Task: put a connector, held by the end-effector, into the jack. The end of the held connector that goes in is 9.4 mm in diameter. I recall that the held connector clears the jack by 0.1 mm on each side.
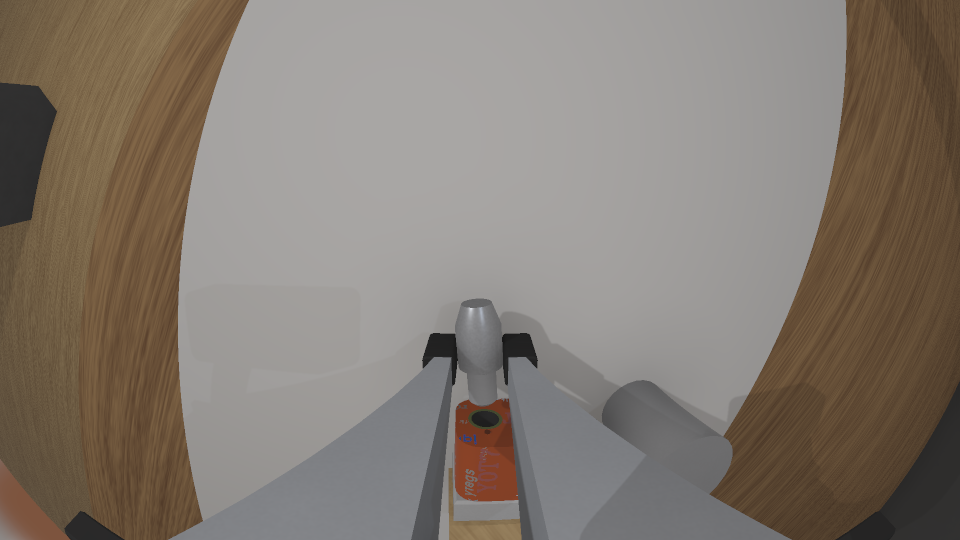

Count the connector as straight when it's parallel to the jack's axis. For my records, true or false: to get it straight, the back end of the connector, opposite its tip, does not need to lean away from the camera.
True
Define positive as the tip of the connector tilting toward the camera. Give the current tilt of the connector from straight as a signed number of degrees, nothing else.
2
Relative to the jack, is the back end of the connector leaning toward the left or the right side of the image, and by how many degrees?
Toward the left side, 7 degrees
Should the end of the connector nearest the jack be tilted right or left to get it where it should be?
left
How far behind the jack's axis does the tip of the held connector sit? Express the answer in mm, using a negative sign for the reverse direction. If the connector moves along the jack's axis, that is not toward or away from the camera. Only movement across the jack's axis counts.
-0.7
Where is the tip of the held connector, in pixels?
[483, 401]
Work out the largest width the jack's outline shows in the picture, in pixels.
28 px
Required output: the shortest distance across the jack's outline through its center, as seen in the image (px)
16 px
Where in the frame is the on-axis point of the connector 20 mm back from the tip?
[479, 347]
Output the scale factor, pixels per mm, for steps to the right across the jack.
2.9
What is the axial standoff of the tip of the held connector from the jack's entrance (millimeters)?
8.0 mm
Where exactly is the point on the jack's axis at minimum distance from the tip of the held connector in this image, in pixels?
[486, 400]
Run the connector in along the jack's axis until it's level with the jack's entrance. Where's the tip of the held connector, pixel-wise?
[482, 419]
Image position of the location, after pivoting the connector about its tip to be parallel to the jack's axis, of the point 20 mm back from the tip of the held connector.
[486, 348]
